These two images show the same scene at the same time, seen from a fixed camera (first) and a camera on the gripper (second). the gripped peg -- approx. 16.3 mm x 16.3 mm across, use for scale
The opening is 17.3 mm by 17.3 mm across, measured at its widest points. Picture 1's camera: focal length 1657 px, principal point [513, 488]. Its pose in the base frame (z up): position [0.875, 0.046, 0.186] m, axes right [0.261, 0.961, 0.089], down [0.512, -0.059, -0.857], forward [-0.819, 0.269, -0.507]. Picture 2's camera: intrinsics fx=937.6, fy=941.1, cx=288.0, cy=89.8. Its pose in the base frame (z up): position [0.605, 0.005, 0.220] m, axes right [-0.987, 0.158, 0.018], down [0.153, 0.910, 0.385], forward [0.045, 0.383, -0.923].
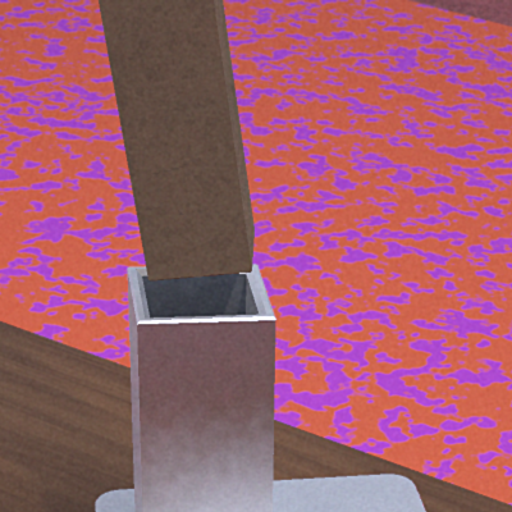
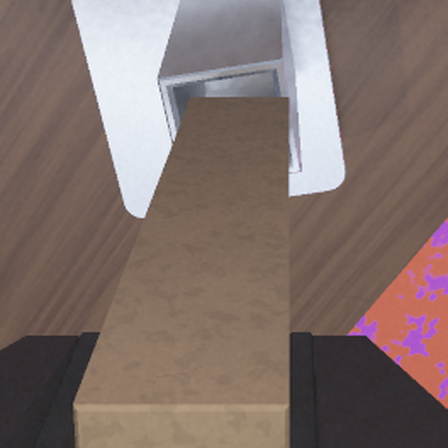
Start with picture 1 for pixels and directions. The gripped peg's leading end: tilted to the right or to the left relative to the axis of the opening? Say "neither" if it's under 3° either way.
right
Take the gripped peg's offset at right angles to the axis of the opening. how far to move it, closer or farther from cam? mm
closer, 2 mm
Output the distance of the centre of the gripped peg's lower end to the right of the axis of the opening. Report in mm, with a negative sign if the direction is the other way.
1
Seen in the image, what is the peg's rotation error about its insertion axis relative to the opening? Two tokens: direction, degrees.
clockwise 9
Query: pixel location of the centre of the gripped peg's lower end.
[203, 256]
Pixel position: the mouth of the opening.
[199, 291]
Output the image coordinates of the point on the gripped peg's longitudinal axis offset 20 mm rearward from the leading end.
[184, 139]
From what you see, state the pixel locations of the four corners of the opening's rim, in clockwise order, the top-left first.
[141, 271], [246, 268], [260, 311], [150, 315]
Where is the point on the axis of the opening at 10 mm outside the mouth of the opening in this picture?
[199, 233]
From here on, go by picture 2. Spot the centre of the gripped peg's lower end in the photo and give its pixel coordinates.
[240, 143]
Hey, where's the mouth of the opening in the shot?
[231, 127]
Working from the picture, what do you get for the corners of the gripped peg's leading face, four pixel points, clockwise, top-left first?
[190, 96], [288, 96], [288, 188], [193, 188]
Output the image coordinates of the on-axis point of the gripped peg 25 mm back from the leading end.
[231, 197]
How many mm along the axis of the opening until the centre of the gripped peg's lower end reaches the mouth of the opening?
5 mm
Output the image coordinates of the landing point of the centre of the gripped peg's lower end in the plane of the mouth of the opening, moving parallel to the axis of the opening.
[241, 129]
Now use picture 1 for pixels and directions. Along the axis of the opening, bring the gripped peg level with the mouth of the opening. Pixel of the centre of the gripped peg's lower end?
[203, 286]
